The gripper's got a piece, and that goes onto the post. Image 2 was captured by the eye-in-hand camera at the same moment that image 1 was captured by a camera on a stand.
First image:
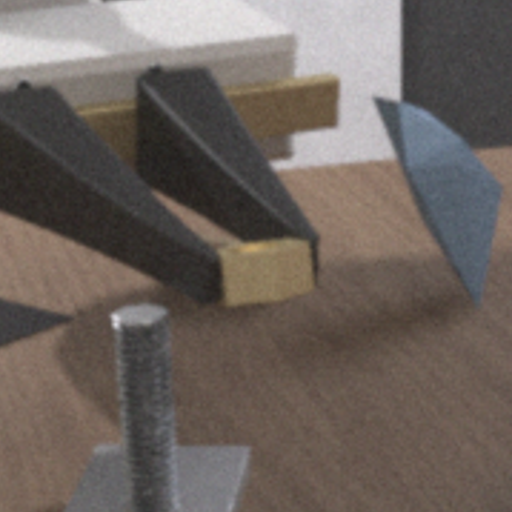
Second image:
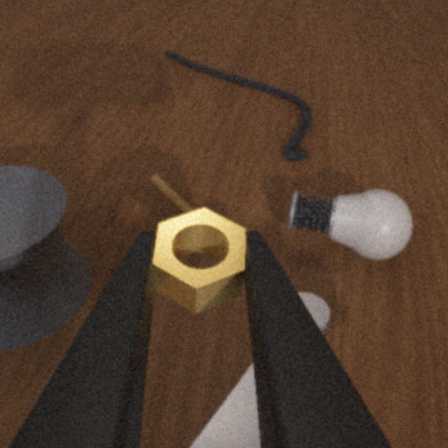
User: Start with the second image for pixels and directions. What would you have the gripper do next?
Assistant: Swing the piece's back end 11.0 degrees away from the camera, pivoting on its lower end. Shift the piece 24.4 mm right and 6.2 mm towards the camera. Then guide it straight on.

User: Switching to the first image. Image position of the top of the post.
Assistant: (140, 313)

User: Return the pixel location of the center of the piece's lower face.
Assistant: (261, 296)

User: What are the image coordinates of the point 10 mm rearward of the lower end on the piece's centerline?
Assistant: (255, 248)

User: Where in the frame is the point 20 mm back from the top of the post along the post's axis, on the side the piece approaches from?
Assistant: (135, 219)

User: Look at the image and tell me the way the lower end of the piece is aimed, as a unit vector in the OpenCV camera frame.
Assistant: [0.12, 0.96, 0.24]

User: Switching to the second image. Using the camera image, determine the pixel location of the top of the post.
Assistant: (305, 309)

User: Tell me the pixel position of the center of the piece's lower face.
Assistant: (200, 273)

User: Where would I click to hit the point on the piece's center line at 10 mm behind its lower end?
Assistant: (200, 246)

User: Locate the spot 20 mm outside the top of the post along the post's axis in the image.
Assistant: (318, 240)

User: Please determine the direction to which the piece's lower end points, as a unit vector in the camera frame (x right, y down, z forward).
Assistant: [-0.01, 0.68, 0.73]

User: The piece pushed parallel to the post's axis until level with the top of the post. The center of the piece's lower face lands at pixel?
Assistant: (200, 280)

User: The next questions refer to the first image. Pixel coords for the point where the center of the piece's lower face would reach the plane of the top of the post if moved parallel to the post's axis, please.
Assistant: (262, 306)

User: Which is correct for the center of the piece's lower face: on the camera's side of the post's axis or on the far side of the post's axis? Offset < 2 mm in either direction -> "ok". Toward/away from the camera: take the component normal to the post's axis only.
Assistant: ok

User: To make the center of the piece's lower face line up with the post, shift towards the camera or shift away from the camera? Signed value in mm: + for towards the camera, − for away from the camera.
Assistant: 0.6
